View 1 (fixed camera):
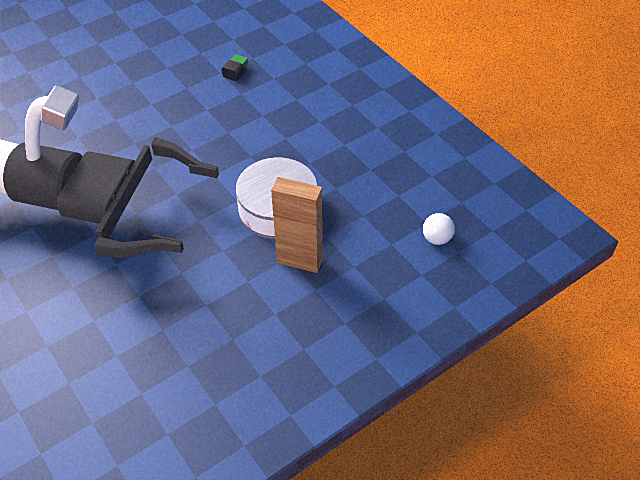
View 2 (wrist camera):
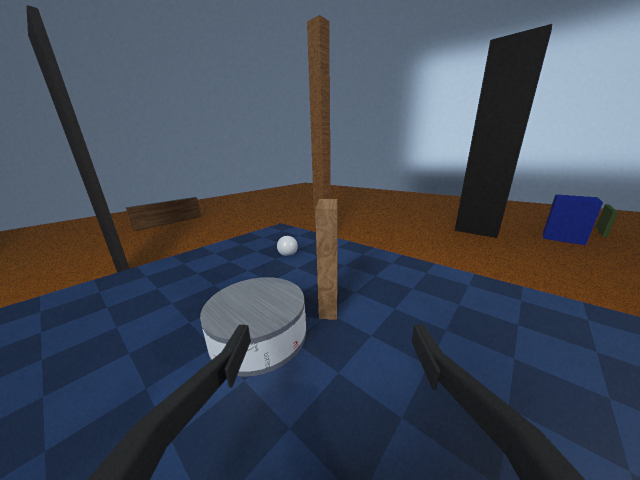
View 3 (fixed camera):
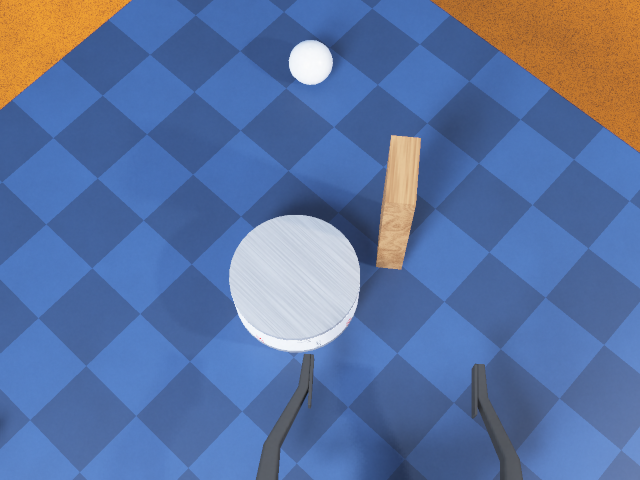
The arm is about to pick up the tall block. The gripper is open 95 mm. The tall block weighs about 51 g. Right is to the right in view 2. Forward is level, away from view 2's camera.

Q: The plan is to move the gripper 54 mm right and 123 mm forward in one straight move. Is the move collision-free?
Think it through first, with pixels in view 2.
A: Path of the gripper's tip: (330, 333) to (375, 248)
Height above the table: 55 mm to 55 mm
After 99 mm, a finger hits the tall block at (317, 274).
Answer: No.
